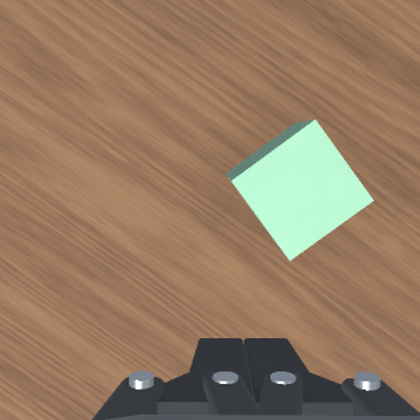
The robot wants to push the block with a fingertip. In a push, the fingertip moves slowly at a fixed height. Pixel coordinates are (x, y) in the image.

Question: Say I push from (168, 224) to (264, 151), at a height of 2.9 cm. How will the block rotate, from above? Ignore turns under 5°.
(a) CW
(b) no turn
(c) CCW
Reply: a
